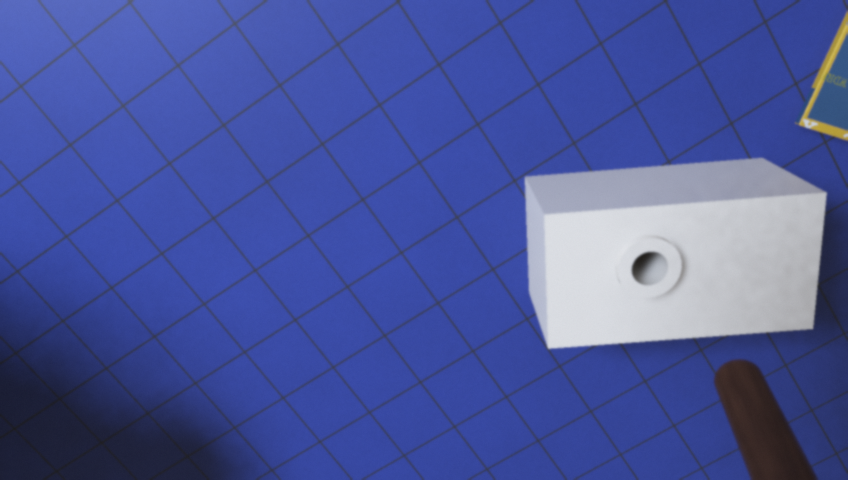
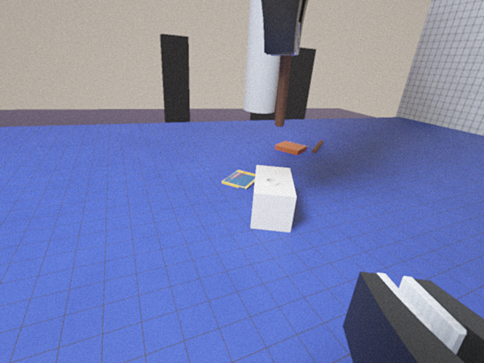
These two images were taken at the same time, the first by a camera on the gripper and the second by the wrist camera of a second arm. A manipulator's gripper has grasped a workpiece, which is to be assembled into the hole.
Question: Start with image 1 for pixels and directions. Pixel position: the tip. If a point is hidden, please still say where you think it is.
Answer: (737, 378)
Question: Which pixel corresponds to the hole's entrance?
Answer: (649, 268)
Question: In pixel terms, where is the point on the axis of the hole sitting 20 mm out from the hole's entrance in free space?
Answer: (688, 318)
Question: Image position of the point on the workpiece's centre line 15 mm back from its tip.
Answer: (767, 443)
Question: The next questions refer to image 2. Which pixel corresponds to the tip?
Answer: (279, 125)
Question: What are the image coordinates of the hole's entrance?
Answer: (271, 180)
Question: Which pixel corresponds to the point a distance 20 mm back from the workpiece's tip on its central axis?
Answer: (282, 91)
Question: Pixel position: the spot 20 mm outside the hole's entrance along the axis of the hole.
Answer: (274, 151)
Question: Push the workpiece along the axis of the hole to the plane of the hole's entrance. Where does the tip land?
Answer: (272, 179)
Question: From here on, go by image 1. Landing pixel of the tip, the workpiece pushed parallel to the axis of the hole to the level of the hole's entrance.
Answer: (654, 271)
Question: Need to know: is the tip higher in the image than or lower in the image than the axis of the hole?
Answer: Lower
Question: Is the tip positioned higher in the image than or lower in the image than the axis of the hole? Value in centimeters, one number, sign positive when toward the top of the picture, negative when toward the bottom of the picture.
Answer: -0.06
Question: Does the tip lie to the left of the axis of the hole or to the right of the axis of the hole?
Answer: Right
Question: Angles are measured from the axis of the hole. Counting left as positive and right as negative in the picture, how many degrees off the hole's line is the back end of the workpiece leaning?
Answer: 10.3°
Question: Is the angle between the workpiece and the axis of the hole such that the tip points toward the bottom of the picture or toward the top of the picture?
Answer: Down
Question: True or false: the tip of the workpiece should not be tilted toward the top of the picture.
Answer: False
